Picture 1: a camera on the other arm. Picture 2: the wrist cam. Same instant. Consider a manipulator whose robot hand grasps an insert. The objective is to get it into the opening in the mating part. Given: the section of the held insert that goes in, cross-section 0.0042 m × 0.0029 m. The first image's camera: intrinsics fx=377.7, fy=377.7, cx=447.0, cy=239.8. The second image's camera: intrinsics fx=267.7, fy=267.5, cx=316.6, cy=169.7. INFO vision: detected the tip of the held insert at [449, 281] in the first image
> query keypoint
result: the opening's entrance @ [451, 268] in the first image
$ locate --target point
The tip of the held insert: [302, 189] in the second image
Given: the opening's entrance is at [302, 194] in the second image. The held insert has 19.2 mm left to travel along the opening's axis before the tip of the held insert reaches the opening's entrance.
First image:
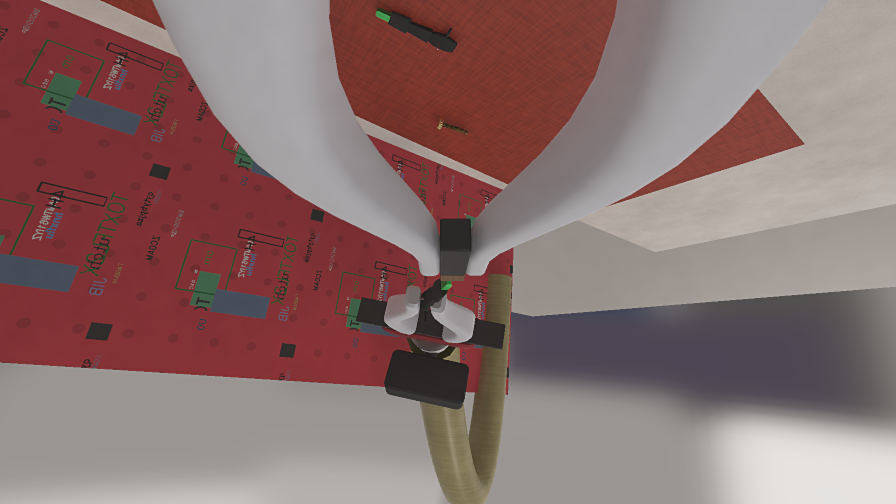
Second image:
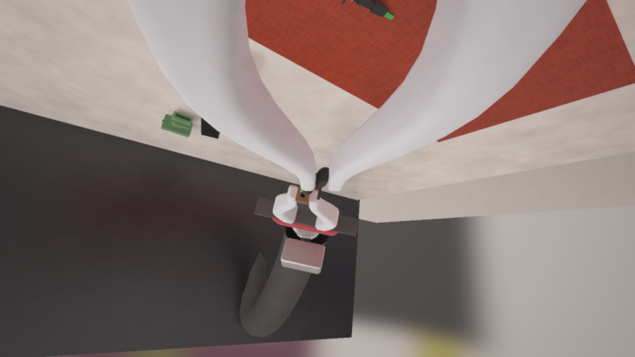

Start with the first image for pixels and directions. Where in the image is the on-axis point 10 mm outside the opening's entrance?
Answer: [451, 274]
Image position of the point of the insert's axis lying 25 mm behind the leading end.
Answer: [434, 293]
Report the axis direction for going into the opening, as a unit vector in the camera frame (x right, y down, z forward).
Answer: [0.02, -0.33, -0.94]
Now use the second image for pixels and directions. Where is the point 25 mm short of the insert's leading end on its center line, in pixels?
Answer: [312, 183]
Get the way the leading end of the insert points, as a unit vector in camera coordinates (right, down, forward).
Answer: [-0.28, 0.21, 0.94]
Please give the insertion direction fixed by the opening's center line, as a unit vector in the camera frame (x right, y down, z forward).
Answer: [-0.02, 0.30, 0.95]
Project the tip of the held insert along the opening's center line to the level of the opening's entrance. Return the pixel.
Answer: [303, 195]
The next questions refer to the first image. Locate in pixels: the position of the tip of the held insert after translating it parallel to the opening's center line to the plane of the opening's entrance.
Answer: [450, 269]
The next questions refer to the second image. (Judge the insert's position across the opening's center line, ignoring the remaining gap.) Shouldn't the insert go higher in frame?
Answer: Yes
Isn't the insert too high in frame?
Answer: No
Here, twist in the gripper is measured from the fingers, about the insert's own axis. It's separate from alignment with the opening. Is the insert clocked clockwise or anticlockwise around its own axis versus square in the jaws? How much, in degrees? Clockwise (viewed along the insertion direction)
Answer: 9° clockwise
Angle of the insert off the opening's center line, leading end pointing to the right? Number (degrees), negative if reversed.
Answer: -15
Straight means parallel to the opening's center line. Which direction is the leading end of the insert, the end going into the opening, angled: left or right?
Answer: left
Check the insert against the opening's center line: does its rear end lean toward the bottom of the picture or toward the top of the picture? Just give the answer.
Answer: Down
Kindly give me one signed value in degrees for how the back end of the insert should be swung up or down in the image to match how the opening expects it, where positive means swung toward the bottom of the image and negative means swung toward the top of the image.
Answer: -5°
